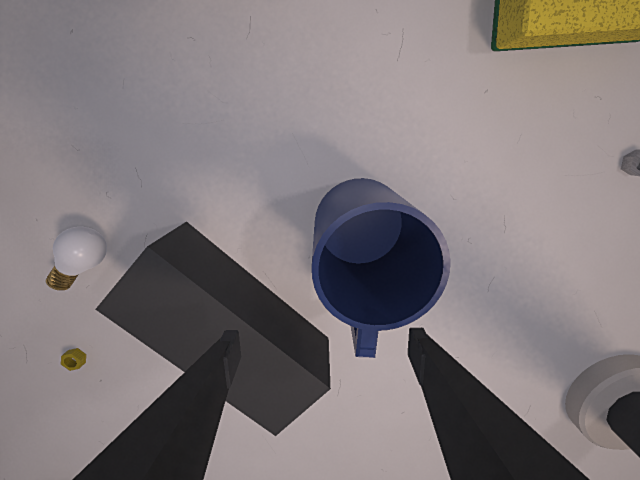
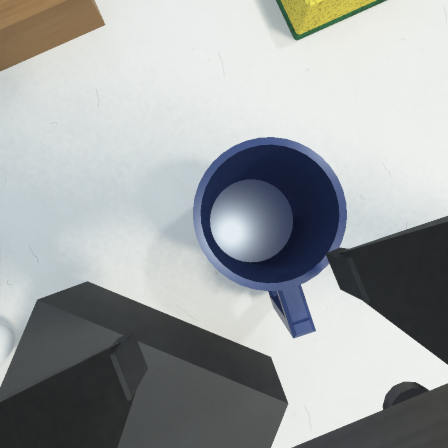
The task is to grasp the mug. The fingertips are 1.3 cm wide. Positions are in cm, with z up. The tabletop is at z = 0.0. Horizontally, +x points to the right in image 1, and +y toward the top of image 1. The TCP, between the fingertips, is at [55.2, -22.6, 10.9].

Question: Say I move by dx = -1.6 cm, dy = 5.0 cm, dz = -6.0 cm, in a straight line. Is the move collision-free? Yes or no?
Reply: No

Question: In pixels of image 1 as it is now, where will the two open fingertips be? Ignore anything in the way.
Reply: [231, 215] and [364, 213]

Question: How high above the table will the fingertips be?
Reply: 5.0 cm

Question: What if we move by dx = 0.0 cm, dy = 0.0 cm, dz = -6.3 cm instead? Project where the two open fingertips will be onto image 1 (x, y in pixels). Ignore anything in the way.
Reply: [262, 287] and [384, 285]

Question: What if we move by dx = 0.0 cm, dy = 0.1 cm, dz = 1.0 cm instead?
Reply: [234, 355] and [413, 352]
